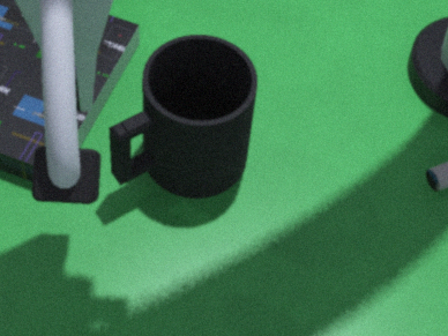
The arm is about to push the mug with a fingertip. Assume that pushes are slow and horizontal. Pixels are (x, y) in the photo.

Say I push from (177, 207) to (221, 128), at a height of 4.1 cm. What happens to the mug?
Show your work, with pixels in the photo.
In the photo, it goes mostly up.
The center of mass is at (189, 126).
The push's line passes right of the center of mass.
Pushing up, right of the center of mass, turns it counterclockwise.
Answer: It slides, and turns counterclockwise by about 35° (seen from above).
